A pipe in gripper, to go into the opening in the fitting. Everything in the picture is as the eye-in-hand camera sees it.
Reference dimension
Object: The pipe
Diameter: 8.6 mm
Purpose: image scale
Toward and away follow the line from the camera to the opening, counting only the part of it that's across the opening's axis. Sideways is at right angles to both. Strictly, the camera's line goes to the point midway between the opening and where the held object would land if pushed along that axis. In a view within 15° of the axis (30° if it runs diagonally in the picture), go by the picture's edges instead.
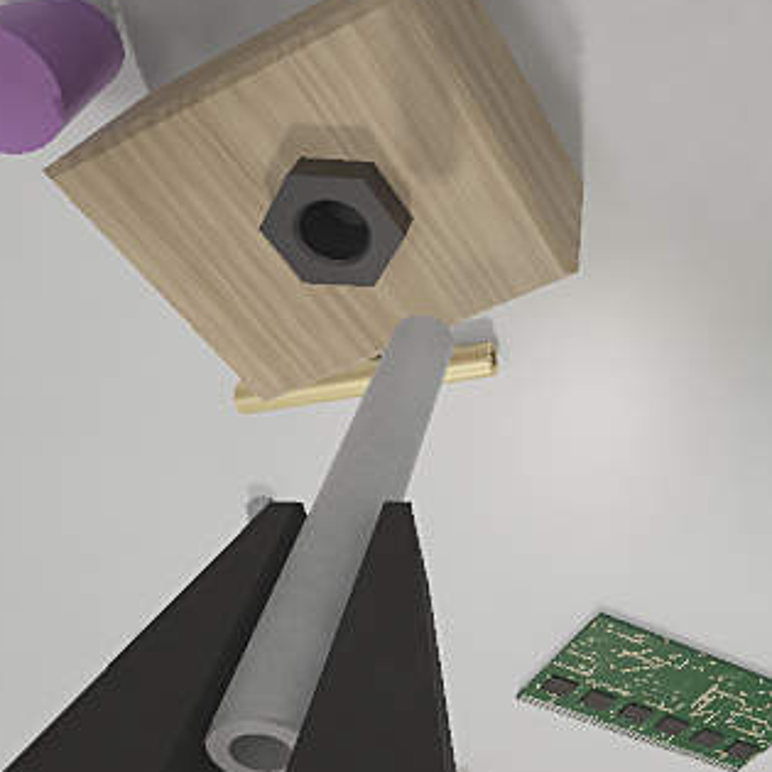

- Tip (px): (423, 341)
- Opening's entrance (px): (332, 233)
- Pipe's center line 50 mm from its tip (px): (291, 675)
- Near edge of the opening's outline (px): (342, 206)
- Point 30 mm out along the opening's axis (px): (256, 362)
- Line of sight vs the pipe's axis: 36°
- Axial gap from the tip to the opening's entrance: 14.2 mm
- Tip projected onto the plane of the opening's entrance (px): (441, 284)
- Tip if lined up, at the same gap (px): (300, 286)

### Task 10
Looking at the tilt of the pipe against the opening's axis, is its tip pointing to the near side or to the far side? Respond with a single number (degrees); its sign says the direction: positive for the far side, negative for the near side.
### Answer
3

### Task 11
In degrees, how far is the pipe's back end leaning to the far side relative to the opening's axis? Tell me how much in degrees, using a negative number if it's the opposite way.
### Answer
-3

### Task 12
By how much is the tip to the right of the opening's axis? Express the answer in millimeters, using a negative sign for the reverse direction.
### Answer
17.5

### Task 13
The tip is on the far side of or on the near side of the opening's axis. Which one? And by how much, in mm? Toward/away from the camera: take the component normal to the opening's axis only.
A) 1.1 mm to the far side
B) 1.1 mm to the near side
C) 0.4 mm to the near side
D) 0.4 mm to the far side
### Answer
A

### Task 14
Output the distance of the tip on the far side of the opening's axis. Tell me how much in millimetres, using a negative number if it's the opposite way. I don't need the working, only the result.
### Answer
1.1
